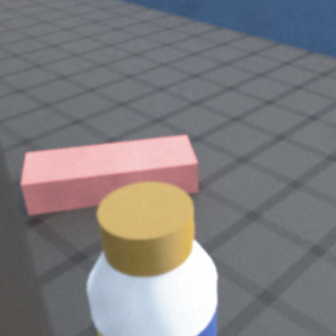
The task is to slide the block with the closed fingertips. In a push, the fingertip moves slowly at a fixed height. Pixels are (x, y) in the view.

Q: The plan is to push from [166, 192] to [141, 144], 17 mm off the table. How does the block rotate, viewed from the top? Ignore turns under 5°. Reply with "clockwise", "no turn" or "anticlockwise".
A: anticlockwise
